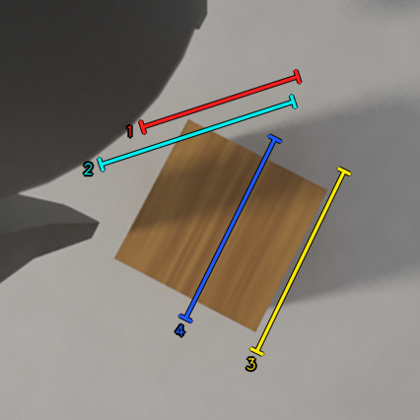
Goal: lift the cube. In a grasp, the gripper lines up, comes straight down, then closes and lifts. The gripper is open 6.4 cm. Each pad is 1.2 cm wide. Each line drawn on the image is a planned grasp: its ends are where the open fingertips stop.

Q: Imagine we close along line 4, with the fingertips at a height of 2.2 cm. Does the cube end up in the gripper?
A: Yes.
